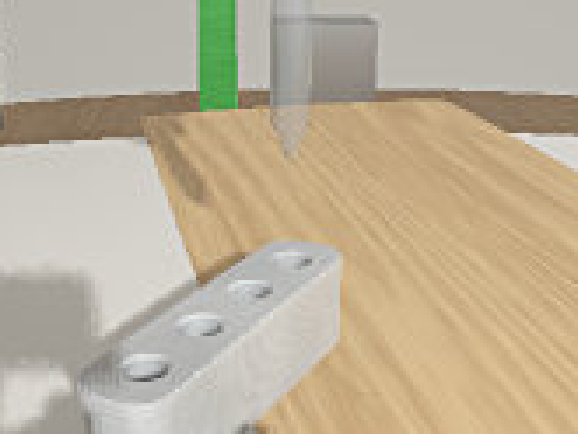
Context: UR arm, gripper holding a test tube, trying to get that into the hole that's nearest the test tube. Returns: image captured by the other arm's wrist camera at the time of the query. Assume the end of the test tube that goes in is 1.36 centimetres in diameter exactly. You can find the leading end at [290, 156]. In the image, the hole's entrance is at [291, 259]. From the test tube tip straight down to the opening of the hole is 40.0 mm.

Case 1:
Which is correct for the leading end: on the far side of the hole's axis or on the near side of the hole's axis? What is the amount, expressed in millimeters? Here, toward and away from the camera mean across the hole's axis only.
Hard to tell from this view: probably between 6.0 mm to the near side and 8.0 mm to the far side. A closer look or another angle would help.

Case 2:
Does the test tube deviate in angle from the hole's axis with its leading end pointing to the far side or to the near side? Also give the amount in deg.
0.0 degrees

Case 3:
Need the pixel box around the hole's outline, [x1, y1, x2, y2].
[272, 251, 309, 266]

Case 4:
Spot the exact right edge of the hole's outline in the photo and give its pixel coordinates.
[309, 258]

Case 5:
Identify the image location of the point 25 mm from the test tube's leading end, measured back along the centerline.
[291, 87]

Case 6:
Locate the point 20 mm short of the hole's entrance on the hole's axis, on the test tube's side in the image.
[290, 208]

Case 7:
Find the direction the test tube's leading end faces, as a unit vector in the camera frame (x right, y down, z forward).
[-0.04, 0.86, 0.50]

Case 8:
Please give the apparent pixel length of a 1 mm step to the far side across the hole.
1.0

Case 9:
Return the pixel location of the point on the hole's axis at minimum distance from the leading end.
[290, 156]

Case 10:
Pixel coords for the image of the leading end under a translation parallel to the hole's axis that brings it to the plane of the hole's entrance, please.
[290, 258]

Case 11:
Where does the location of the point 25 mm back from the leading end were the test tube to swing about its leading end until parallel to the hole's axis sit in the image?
[291, 87]
